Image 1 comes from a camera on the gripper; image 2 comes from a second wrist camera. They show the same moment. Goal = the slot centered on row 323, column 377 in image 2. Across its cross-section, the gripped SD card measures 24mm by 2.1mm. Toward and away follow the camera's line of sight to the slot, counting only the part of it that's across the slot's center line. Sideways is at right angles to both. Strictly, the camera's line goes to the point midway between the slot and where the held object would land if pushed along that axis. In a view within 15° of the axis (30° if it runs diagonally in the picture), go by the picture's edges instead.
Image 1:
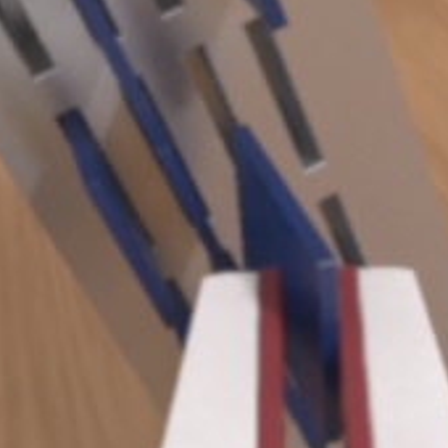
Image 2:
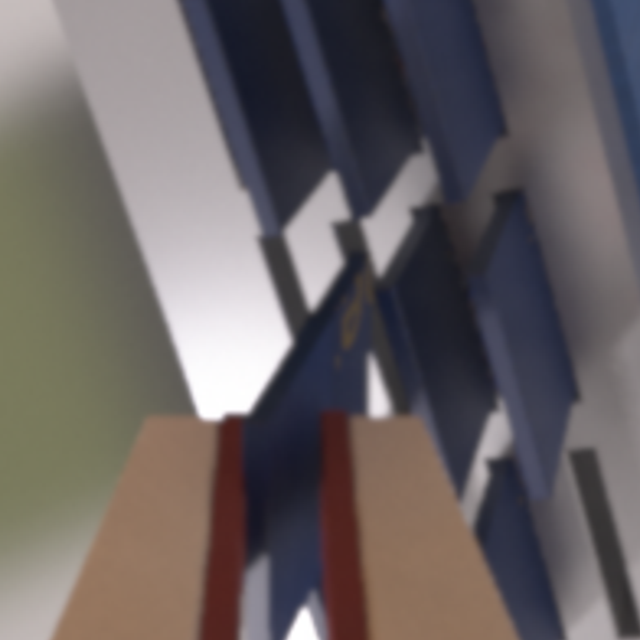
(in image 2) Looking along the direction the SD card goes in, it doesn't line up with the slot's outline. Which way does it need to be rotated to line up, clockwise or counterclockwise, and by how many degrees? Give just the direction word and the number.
counterclockwise 17
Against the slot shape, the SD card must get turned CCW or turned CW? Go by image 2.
CCW
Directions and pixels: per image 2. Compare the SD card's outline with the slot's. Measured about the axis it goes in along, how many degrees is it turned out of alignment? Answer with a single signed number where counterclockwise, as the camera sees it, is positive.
-17 degrees
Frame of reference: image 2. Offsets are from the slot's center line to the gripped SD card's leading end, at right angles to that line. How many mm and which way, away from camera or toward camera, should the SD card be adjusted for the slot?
4 mm away from the camera.
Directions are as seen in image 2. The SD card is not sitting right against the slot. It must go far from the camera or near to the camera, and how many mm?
Far from the camera, by 4 mm.
